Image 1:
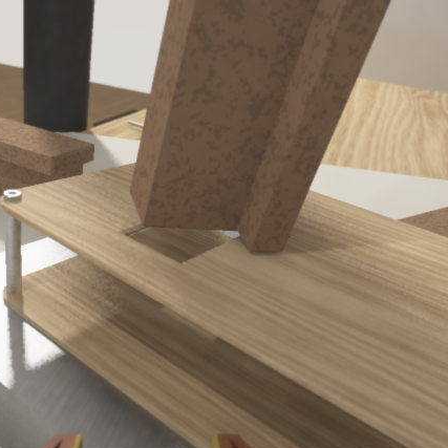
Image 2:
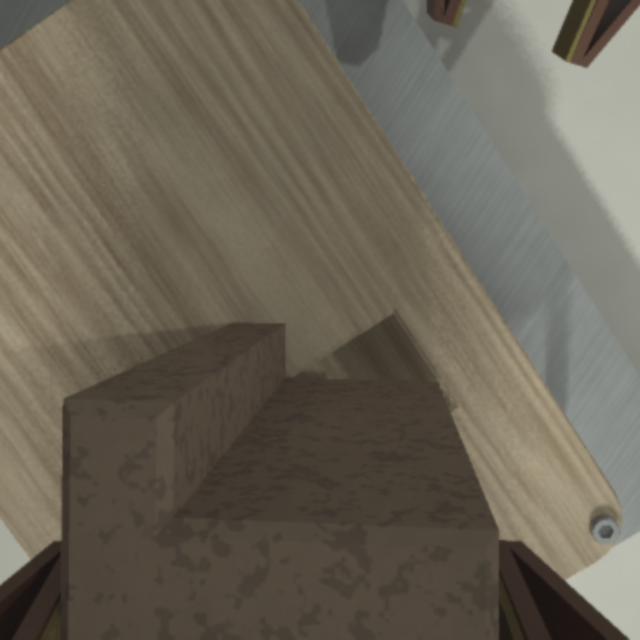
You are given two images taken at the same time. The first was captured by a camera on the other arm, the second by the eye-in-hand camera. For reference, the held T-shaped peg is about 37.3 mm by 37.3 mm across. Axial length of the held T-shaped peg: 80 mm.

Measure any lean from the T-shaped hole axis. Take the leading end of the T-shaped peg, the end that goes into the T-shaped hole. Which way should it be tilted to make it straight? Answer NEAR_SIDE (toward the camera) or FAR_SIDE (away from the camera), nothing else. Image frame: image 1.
NEAR_SIDE
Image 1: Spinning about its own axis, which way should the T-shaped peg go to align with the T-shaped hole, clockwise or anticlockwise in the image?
It should go anticlockwise.
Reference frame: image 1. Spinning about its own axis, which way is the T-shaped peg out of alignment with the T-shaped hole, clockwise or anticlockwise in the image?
It's out clockwise.
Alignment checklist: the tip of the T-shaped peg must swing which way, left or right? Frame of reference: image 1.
right
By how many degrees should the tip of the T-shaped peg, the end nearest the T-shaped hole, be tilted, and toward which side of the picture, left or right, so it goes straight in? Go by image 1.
6° to the right
